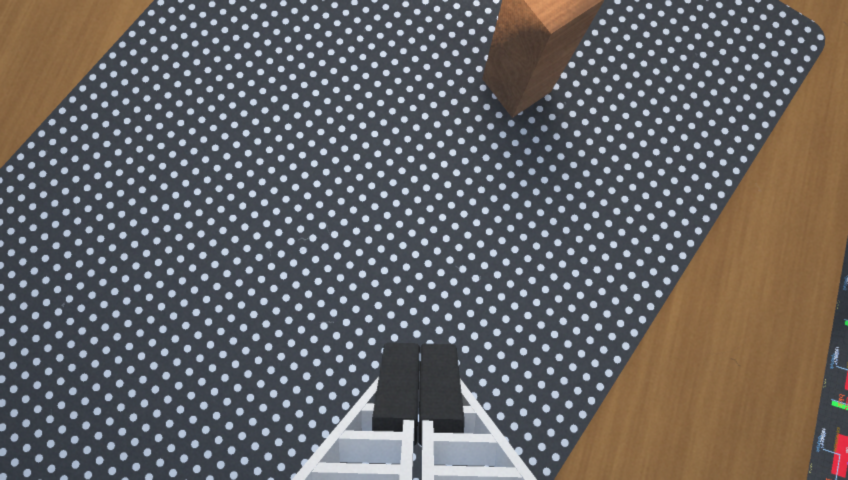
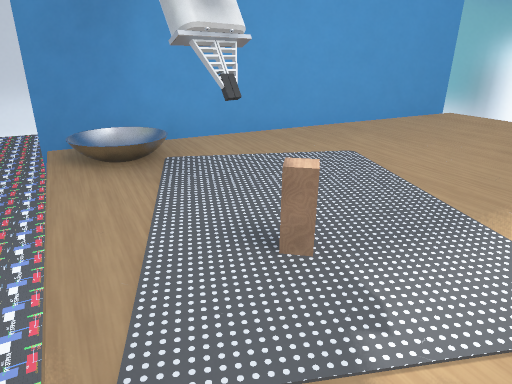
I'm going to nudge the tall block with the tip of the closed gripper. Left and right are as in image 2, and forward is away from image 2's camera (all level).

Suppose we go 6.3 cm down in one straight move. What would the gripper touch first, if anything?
Nothing
